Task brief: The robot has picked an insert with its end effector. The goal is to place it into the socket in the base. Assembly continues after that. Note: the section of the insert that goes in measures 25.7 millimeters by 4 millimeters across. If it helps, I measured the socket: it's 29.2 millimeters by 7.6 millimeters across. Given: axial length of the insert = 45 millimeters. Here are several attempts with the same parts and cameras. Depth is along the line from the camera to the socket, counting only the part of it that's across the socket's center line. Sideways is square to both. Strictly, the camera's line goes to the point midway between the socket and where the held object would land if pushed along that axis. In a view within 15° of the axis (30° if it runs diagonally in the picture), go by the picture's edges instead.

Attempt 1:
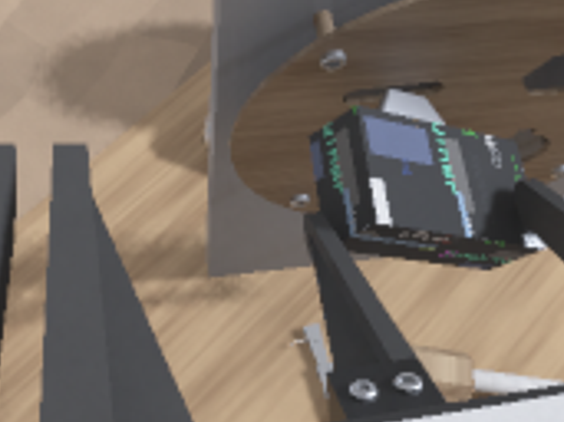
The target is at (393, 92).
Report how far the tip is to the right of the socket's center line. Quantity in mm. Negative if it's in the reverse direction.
3
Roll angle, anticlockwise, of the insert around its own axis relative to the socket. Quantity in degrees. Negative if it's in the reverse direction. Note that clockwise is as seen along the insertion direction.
-31
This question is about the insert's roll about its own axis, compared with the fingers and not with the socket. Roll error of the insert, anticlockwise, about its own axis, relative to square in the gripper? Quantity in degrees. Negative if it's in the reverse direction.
-30
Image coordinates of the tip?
(405, 95)

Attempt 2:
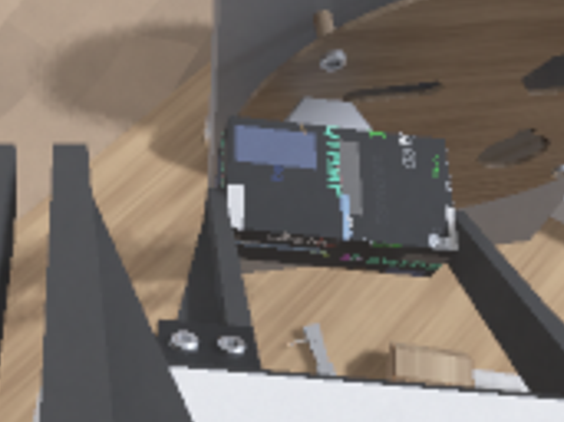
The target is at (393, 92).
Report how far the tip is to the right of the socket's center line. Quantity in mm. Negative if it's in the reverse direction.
-19
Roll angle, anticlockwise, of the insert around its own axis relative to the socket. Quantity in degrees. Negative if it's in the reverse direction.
-8
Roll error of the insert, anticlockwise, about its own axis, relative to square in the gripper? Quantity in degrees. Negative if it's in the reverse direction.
-1
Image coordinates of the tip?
(326, 101)

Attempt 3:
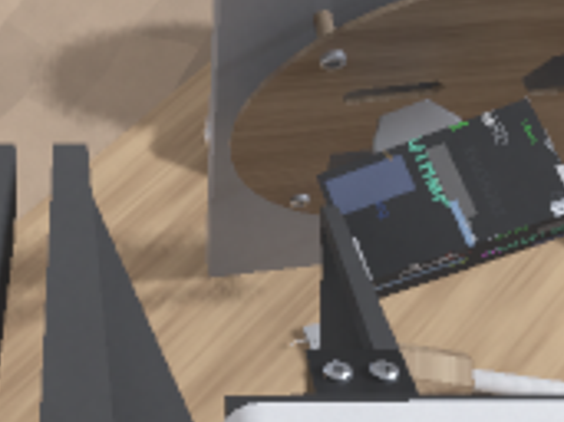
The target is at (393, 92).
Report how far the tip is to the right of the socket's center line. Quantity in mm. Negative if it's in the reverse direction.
2
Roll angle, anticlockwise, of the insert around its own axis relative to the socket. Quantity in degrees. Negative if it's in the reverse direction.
17
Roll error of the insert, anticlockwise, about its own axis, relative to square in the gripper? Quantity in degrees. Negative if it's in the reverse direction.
17
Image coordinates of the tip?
(403, 109)

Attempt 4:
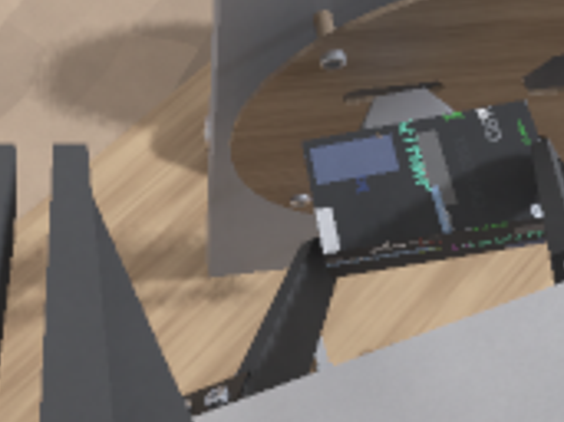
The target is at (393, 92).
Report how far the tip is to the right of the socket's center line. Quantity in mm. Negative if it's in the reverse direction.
1
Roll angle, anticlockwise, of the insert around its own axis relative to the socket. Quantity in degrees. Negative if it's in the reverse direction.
11
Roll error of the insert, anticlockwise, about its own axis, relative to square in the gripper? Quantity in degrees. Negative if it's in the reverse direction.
-23
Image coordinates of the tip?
(398, 94)

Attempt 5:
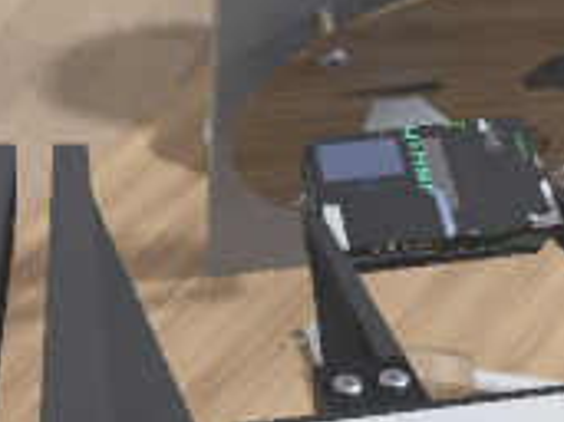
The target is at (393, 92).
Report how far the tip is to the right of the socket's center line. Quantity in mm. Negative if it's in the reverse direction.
0
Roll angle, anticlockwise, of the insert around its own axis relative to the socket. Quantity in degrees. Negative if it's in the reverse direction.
0
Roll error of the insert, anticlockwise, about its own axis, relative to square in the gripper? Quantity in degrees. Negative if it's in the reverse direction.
0
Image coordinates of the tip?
(395, 101)

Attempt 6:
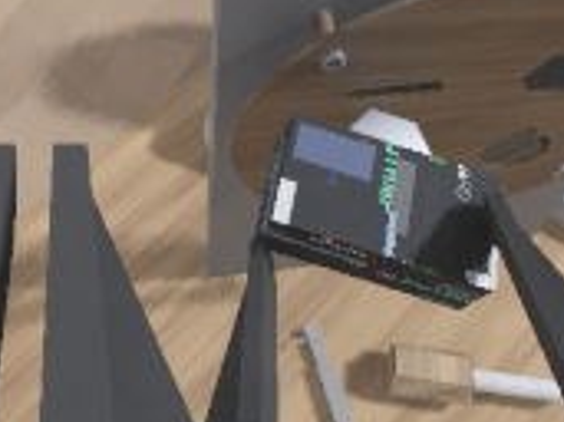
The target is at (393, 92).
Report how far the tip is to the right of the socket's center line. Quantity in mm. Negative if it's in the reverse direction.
-2
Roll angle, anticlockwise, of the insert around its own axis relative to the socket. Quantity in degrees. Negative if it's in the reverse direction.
-12
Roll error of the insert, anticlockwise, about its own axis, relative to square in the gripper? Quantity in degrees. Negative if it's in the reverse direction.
-28
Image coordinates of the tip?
(391, 117)

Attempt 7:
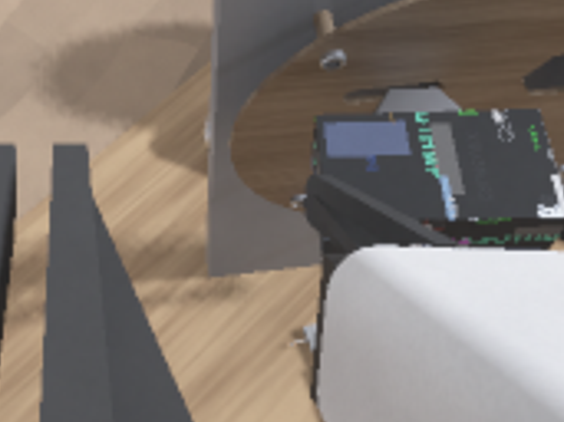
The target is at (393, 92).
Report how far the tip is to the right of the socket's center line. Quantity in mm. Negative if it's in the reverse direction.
5
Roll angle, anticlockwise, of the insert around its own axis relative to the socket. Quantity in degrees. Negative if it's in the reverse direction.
2
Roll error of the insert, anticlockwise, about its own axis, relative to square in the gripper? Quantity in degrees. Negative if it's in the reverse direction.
14
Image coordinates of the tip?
(412, 90)
